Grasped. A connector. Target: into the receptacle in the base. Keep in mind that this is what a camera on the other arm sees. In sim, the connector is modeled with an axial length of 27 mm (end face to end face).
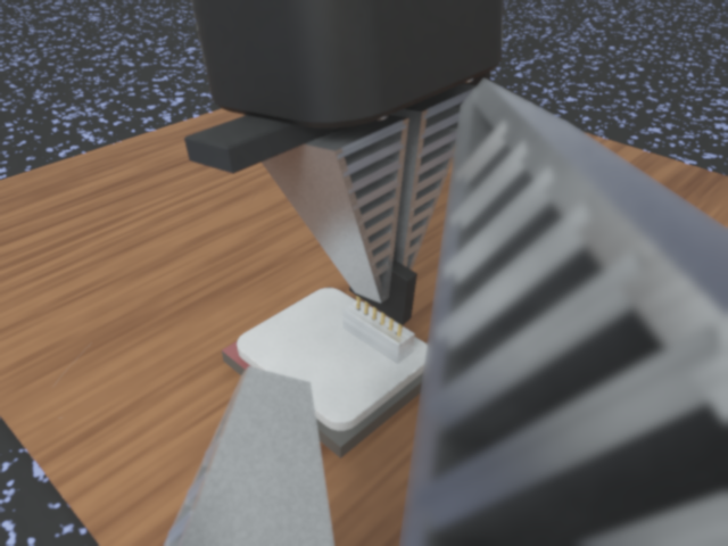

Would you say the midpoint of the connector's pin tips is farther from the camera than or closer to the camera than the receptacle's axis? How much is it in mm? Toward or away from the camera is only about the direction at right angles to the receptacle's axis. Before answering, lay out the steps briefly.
Bottom at (378, 321), receptacle at (377, 320)
Gap along the axis ≈ 1.2 mm
Pushed straight in, it lands at (378, 323)
Its miss has a component of 3.3 px closer to the camera
Scale that way ≈ 1.98 px/mm
Offset = 3.3 / 1.98 = 1.7 mm
Answer: closer, 1.7 mm
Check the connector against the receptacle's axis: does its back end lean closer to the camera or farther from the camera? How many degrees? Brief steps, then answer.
If it were straight, the connector would be seen about 50° from end-on
It's seen about 43° from end-on
Its back end leans 50 - 43 = 7° closer to the camera, so its bottom points farther from the camera
Answer: closer, 7°
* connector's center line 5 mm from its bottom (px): (379, 310)
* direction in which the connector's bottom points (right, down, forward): [-0.04, 0.73, 0.68]
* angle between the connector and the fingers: 15°
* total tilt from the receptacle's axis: 7°
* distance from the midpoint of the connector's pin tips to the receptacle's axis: 1.7 mm
